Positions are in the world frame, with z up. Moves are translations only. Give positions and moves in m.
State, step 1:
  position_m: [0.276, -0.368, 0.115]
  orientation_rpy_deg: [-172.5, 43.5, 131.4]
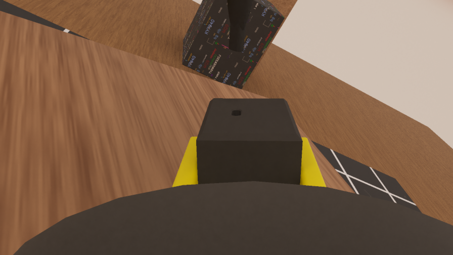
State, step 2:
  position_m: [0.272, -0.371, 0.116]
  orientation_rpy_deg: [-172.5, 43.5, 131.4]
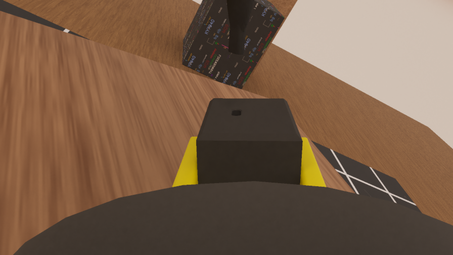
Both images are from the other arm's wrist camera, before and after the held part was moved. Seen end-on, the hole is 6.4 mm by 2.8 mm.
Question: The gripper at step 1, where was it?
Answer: [0.276, -0.368, 0.115]
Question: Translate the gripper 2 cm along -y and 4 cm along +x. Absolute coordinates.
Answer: [0.312, -0.391, 0.116]
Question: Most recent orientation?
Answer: [-172.5, 43.5, 131.4]
